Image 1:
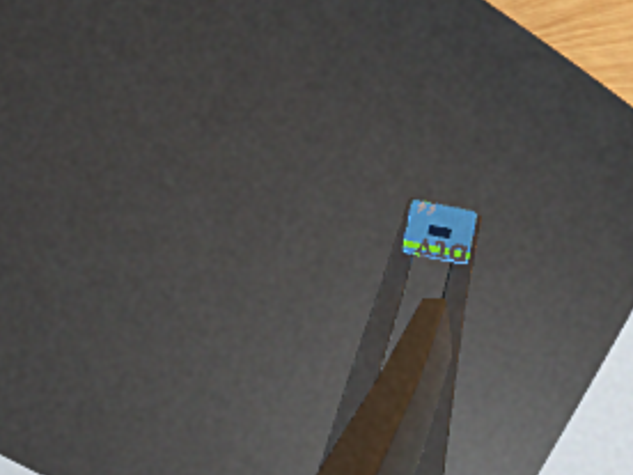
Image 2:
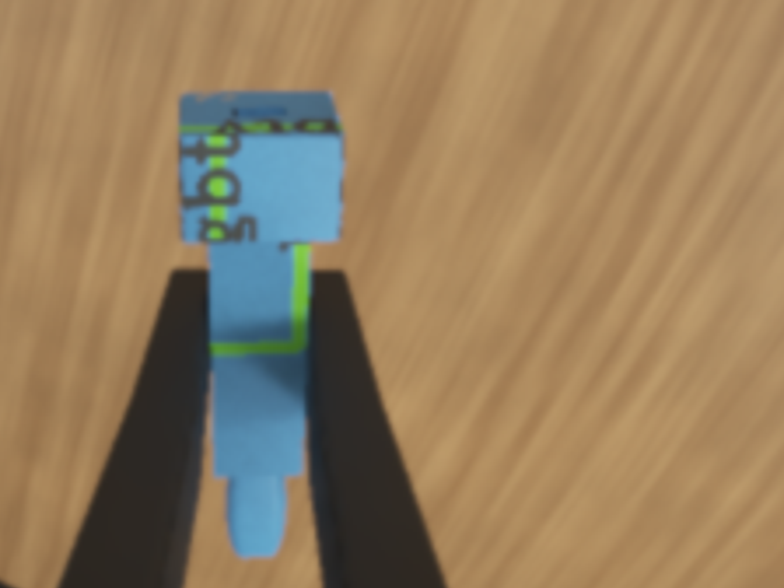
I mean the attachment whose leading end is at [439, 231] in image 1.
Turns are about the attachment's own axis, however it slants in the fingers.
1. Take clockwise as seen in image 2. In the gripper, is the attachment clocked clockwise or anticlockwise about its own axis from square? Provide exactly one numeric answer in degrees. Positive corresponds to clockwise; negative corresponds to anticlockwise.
-3
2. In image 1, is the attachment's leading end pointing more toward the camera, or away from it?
Toward
